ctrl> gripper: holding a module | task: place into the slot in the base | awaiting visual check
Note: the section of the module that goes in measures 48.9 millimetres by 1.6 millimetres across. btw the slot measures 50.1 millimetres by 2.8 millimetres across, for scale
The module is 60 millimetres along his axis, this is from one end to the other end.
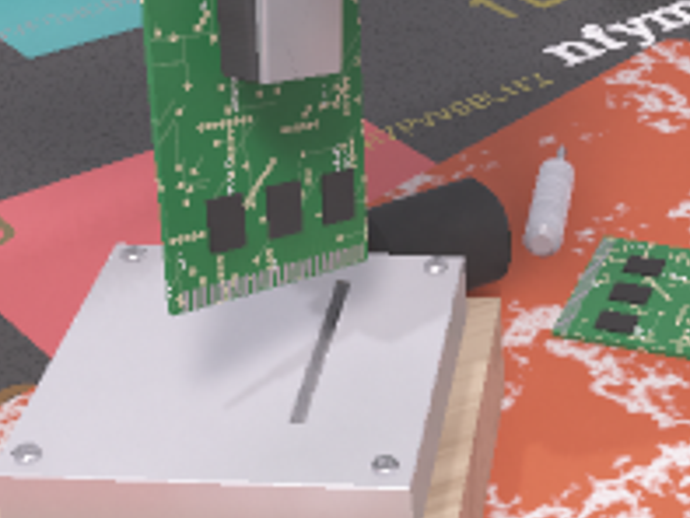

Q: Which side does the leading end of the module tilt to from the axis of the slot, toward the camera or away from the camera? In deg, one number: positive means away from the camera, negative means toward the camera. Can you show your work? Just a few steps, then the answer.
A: If it were straight, the module would be seen about 58° from end-on
It's seen about 72° from end-on
Its upper end leans 72 - 58 = 14° away from the camera, so its leading end points toward the camera
Final answer: -14
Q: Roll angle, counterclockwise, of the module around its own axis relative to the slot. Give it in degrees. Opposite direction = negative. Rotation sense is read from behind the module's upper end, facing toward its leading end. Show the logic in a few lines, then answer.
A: Across its leading end, its midline runs from (173, 314) to (363, 260)
Matched to the slot, that would run from (242, 325) to (301, 251)
So it's rolled about 34° clockwise
Final answer: -34
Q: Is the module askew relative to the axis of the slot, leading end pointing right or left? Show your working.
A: Leading end at (274, 286)
30 mm back along its center line: (265, 132)
If it were straight, that would be at (252, 147)
The difference has a component of 14.2 px right
At about 5.61 px/mm, that's 14.2 / 5.61 = 2.5 mm
Its upper end leans asin(2.5 / 30) = 5° that way, so its leading end points left
Final answer: left
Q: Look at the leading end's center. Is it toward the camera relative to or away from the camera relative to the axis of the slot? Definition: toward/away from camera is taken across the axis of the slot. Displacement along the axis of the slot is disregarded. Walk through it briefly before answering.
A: Leading end at (274, 286), slot at (321, 347)
Gap along the axis ≈ 18.1 mm
Pushed straight in, it lands at (286, 361)
Its miss has a component of 9.9 px toward the camera
Scale that way ≈ 2.81 px/mm
Offset = 9.9 / 2.81 = 3.5 mm
Final answer: toward
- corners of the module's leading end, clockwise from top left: (170, 313), (360, 259), (366, 261), (176, 315)
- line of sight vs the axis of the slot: 56°
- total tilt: 15°
